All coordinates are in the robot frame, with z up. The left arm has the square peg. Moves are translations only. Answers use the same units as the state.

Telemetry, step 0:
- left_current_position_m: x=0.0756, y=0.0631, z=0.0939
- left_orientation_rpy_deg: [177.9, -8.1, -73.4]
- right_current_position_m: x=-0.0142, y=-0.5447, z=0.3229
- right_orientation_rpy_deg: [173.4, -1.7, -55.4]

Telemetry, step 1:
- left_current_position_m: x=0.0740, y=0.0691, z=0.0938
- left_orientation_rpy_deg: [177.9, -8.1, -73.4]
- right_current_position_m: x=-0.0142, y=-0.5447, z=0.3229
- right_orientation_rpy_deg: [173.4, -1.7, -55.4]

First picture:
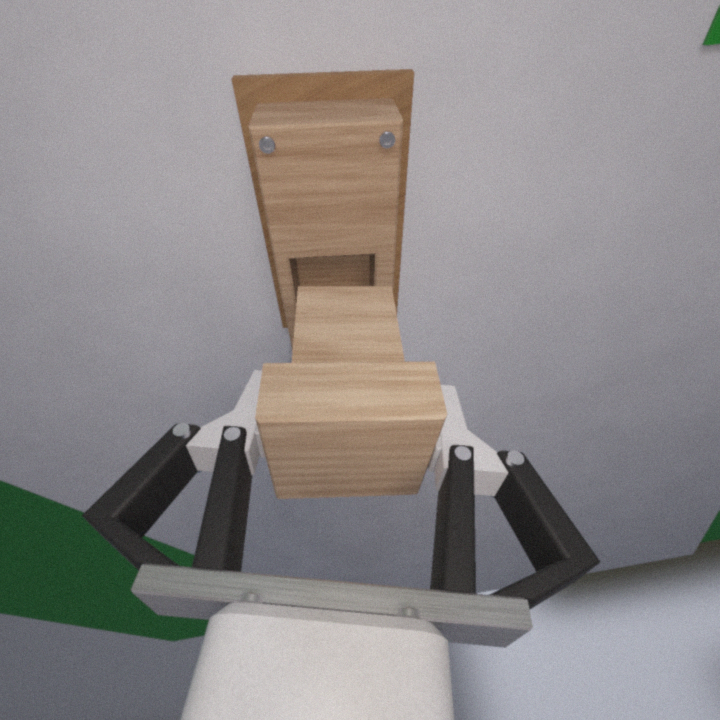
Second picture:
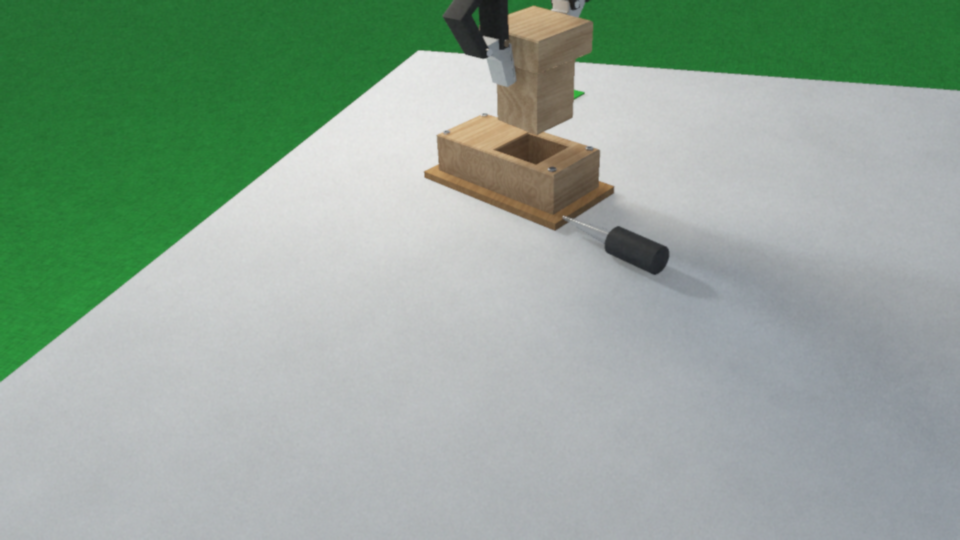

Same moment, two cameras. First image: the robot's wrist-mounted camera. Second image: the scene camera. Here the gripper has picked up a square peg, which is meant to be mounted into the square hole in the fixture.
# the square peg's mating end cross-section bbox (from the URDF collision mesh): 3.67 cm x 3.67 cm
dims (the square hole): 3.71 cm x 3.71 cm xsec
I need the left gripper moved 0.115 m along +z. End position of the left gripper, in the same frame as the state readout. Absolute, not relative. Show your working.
Now at x=0.0740, y=0.0691, z=0.0938
Move by x=0.0000, y=0.0000, z=0.1150
x: 0.0740 + 0.0000 = 0.0740
y: 0.0691 + 0.0000 = 0.0691
z: 0.0938 + 0.1150 = 0.2088
Final answer: x=0.0740, y=0.0691, z=0.2088
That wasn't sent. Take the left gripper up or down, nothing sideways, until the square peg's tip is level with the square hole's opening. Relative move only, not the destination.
x=0.0000, y=0.0000, z=-0.0193
